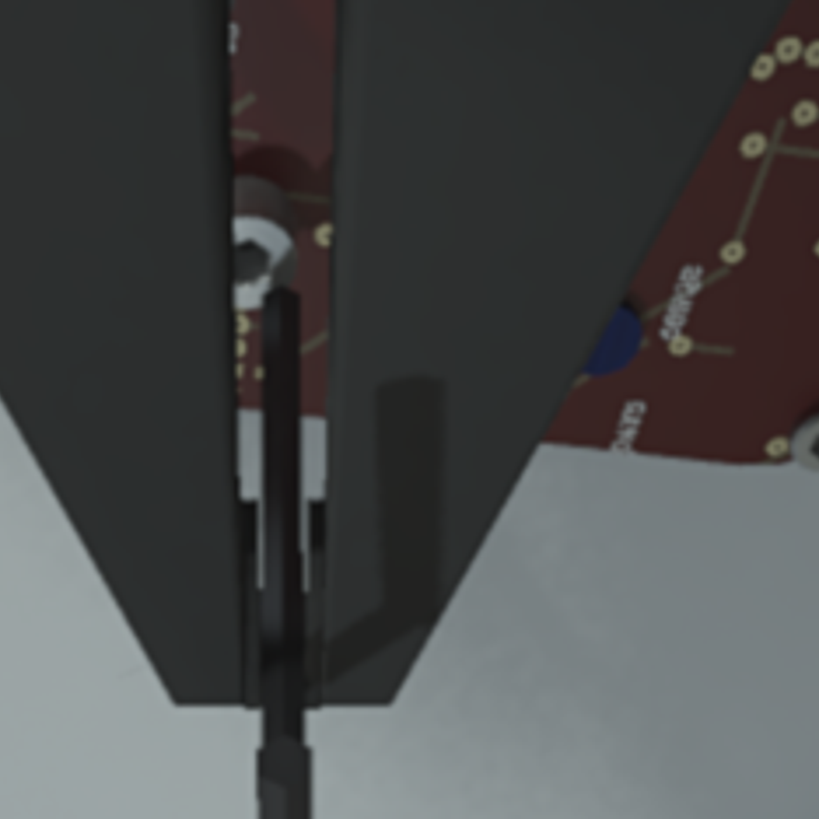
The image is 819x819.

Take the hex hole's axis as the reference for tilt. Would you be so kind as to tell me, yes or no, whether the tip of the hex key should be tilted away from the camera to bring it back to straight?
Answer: Yes
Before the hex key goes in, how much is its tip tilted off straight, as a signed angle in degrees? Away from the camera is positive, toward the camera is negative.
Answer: -3.1°
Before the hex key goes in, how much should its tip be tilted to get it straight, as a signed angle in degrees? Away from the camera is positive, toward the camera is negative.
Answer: +3.1°
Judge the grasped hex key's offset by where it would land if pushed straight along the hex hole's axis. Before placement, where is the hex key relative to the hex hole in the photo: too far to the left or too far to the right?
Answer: It's too far to the right.
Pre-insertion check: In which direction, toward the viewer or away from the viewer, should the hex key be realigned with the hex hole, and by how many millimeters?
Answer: Toward the viewer, 2.5 mm
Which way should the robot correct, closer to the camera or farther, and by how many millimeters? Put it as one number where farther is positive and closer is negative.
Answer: -2.5 mm
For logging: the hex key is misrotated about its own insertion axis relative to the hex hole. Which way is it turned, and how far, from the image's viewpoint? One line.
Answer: counterclockwise 8.4 degrees
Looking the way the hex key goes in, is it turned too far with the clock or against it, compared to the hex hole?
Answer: Against it
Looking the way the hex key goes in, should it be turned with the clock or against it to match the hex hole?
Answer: With it
